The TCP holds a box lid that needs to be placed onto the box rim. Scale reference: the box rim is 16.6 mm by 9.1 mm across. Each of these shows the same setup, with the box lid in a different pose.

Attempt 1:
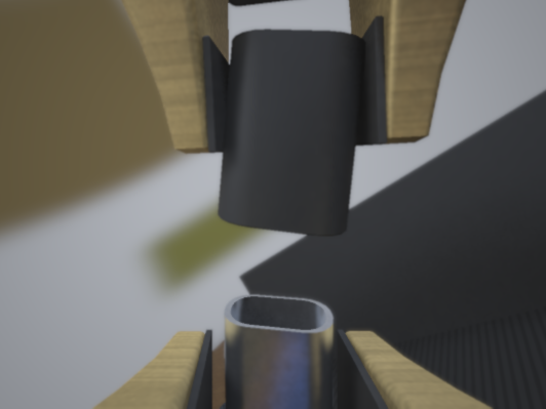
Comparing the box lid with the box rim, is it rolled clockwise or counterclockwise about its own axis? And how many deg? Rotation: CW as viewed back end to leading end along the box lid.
counterclockwise, 1.4°

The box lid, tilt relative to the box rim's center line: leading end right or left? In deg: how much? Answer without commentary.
left, 5.5°

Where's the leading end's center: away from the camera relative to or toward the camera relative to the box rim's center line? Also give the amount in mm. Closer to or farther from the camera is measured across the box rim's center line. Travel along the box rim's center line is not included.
away, 5 mm

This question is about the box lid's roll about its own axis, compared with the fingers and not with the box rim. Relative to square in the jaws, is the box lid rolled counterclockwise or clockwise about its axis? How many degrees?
0.0°

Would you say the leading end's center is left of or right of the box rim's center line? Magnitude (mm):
right, 1 mm

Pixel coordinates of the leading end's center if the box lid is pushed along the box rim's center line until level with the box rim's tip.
(280, 296)

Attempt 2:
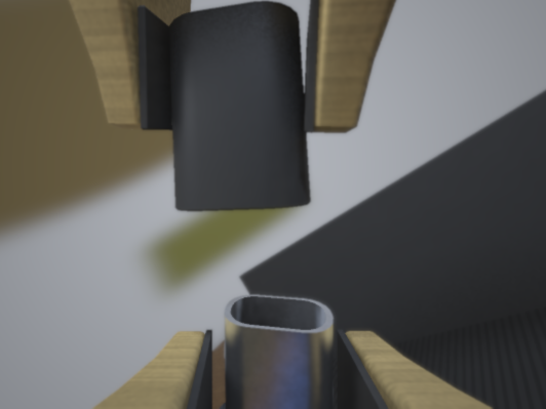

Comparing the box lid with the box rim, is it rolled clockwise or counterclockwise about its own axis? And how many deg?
0.0°

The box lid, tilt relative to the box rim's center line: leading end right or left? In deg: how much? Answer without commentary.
right, 2.7°

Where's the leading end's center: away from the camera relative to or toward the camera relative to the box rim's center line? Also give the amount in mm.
away, 2 mm

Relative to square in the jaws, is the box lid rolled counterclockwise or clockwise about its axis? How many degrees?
clockwise, 0.4°

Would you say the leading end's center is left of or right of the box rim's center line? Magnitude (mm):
left, 5 mm

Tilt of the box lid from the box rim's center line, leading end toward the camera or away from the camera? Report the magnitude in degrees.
toward, 6.0°

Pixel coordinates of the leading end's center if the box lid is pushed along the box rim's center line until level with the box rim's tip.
(243, 304)

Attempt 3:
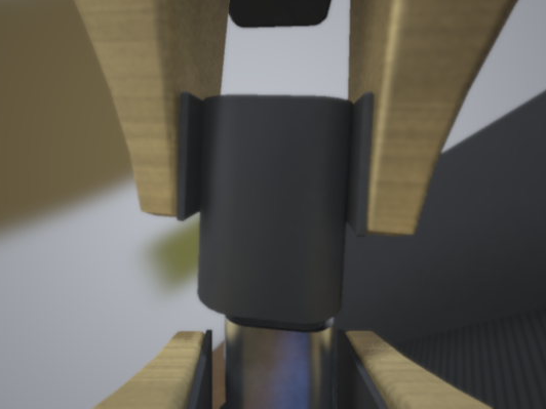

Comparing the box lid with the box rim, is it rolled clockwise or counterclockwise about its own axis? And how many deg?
counterclockwise, 3.1°

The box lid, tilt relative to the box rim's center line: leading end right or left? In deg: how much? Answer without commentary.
left, 2.7°

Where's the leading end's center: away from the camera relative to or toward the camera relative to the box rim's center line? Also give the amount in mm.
toward, 1 mm

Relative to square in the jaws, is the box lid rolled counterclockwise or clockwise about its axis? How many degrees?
counterclockwise, 3.1°

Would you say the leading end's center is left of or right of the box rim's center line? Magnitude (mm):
left, 1 mm

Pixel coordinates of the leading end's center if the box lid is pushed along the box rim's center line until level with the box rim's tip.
(268, 314)

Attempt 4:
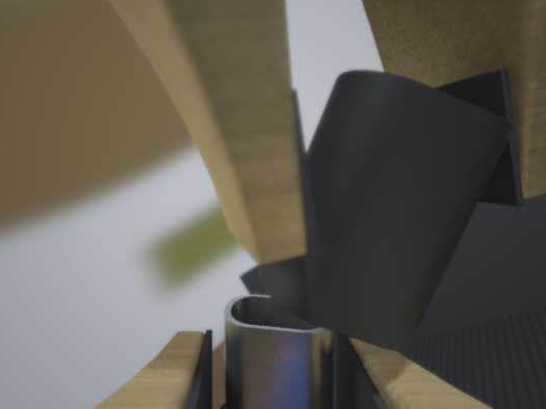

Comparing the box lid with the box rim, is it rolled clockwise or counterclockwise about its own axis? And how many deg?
counterclockwise, 12.6°

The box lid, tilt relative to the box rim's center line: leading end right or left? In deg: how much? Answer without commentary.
left, 21.7°

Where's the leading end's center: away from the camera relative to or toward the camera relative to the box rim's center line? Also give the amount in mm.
toward, 3 mm

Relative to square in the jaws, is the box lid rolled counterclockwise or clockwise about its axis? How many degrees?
clockwise, 14.1°

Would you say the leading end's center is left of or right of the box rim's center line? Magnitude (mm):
right, 8 mm

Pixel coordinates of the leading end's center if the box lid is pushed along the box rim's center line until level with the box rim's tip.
(329, 330)
